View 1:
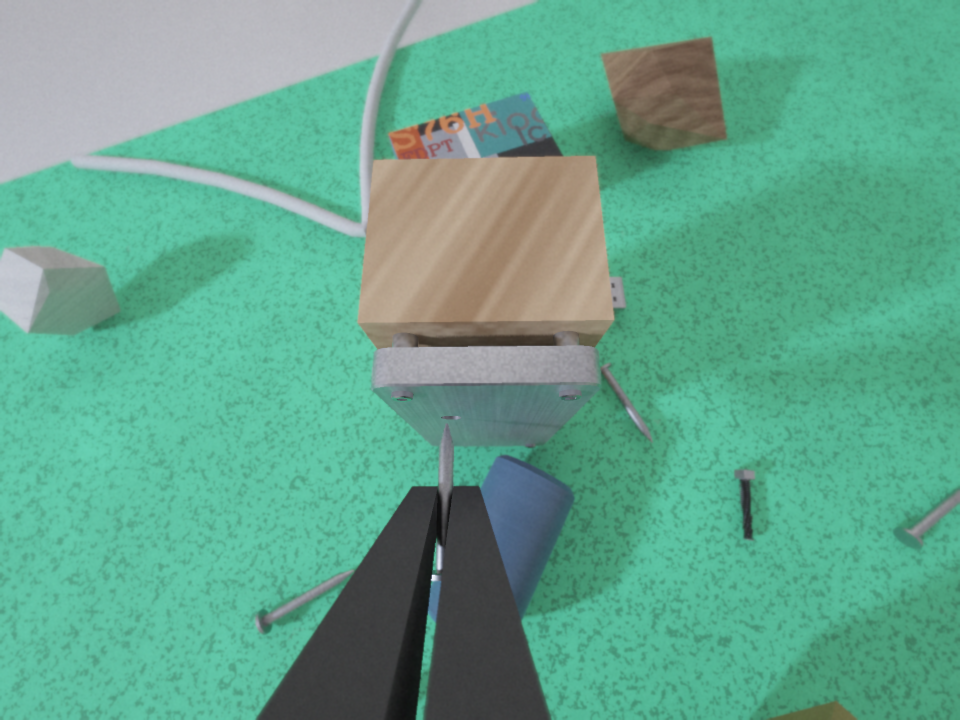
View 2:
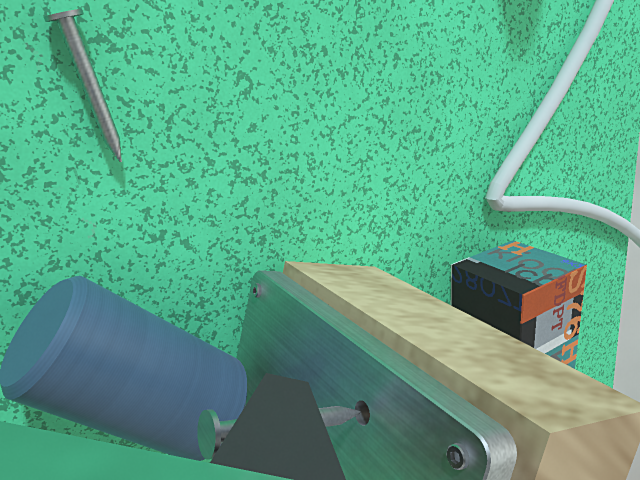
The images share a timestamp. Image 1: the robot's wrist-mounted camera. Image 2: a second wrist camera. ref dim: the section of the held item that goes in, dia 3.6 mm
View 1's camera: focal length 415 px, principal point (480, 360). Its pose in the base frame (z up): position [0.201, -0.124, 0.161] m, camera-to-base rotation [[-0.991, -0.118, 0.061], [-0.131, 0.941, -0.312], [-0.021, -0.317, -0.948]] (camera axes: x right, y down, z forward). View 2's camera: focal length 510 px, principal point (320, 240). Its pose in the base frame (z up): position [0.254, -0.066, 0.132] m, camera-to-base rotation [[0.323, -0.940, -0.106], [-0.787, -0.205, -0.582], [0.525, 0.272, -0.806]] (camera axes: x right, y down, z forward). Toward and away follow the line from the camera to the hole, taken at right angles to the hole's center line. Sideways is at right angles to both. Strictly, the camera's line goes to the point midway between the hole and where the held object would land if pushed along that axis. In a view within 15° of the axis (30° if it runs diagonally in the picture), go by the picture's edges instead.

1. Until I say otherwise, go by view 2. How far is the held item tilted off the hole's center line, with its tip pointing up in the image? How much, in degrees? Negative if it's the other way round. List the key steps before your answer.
Tip at (359, 412)
30 mm back along its center line: (223, 431)
If it were straight, that would be at (223, 431)
The difference has a component of 0.0 px up in the image
At about 6.19 px/mm, that's 0.0 / 6.19 = 0.0 mm
Its back end leans asin(0.0 / 30) = 0° that way
Answer: 0
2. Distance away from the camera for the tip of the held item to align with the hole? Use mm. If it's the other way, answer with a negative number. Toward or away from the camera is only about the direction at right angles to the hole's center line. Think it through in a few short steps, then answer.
View 2: tip at (359, 412), hole at (362, 412)
View 1: tip at (446, 423), hole at (451, 417)
Let g be the gap along the axis, d the offset away from view 2's camera, and s the offset downward in view 2
s ≈ -0.2 mm
In view 2 it looks 0.4 mm out along the axis: 0.79 g + 0.62 d = 0.4
In view 1 it looks -1.0 mm across the axis (right is positive): 0.66 d + 0.75 s = -1.0
Solving: g = 1.5 mm, d = -1.3 mm
Answer: 1.3
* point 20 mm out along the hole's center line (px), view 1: (449, 504)
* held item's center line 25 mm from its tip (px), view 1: (444, 536)
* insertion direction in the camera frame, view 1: [0.00, -0.95, 0.32]
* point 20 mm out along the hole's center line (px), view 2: (278, 425)
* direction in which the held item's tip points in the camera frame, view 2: [0.82, 0.08, 0.56]
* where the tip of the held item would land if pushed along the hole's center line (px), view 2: (365, 411)
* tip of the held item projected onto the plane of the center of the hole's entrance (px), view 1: (447, 417)
